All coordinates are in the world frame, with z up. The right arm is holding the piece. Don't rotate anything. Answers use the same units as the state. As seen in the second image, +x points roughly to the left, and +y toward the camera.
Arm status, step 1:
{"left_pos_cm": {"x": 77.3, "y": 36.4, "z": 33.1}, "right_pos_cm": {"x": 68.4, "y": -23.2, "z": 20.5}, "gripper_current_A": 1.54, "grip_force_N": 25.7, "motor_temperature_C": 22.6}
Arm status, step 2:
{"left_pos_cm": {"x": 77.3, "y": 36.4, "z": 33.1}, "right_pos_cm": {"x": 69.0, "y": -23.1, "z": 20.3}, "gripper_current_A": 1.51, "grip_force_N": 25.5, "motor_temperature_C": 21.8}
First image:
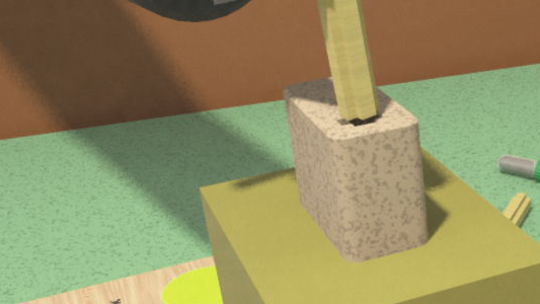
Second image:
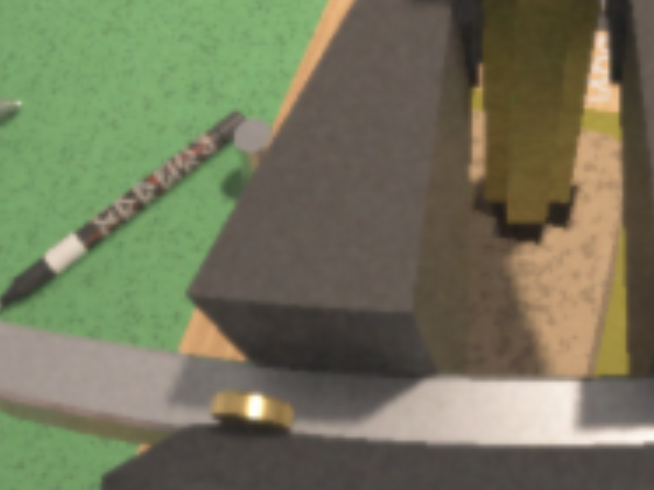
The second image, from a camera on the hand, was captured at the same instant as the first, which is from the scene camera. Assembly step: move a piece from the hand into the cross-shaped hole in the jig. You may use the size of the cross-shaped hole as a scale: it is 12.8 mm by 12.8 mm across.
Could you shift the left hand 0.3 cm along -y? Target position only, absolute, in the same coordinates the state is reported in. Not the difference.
{"x": 77.3, "y": 36.1, "z": 33.1}
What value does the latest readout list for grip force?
25.5 N
